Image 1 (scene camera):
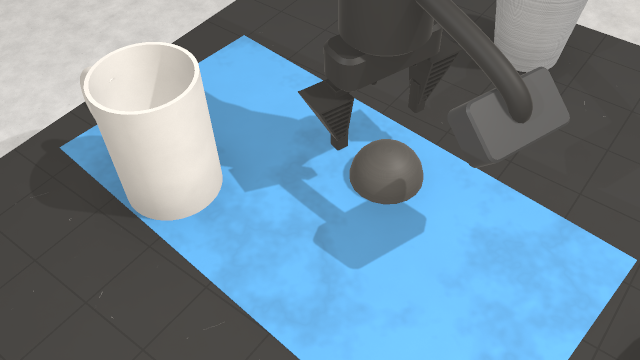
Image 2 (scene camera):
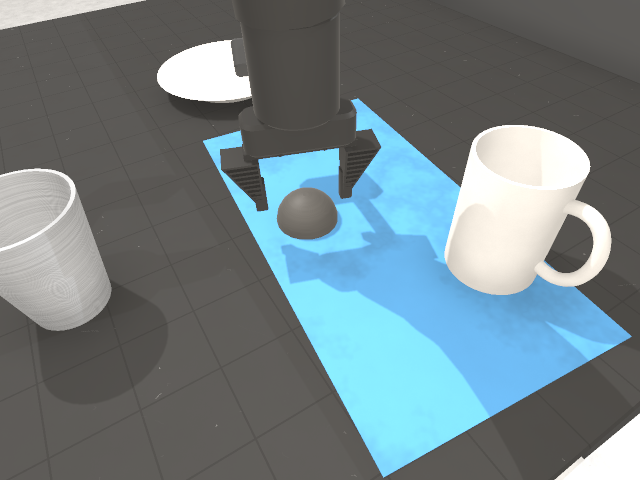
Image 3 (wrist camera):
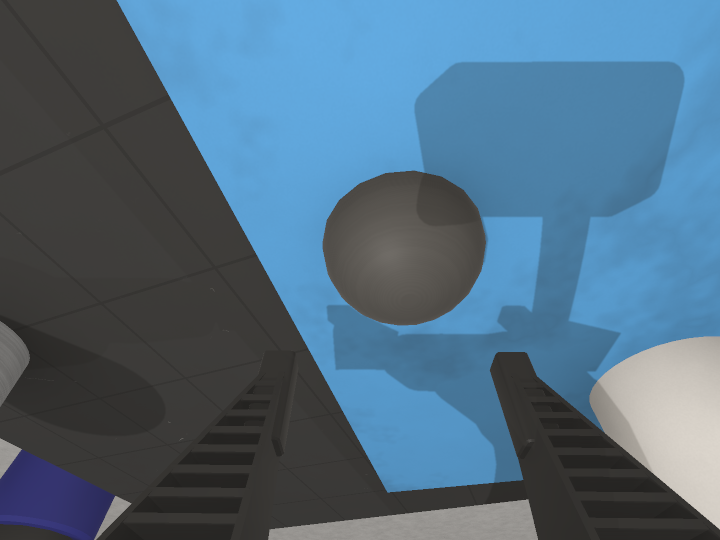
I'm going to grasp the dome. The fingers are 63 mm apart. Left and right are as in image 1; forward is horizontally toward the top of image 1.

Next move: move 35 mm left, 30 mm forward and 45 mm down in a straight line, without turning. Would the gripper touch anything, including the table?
Yes.
